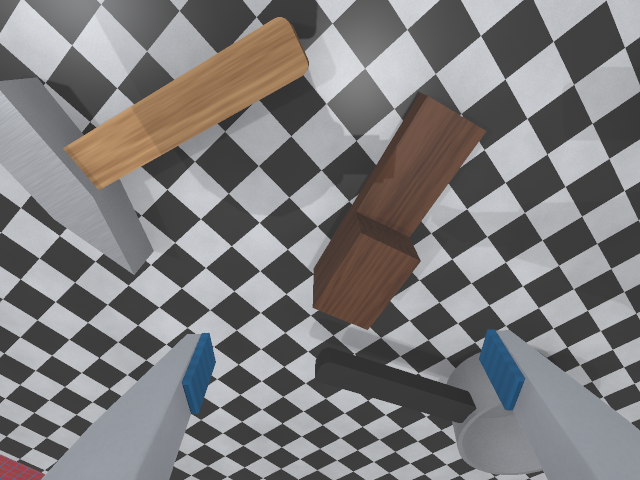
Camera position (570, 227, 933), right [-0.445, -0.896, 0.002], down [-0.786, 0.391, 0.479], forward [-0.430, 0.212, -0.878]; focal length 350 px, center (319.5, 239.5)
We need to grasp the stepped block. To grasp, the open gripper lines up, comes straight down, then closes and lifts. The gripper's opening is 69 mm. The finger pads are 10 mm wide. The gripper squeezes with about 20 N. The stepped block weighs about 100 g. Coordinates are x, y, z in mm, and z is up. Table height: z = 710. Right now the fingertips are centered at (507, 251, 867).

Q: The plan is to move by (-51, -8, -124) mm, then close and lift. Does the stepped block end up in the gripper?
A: Yes

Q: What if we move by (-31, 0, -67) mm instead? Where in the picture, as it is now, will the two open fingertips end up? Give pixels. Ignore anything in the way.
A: (290, 281) and (439, 280)

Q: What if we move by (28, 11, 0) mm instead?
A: (105, 282) and (406, 278)

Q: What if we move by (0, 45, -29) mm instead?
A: (130, 328) and (324, 326)

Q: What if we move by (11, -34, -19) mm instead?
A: (312, 226) and (566, 223)
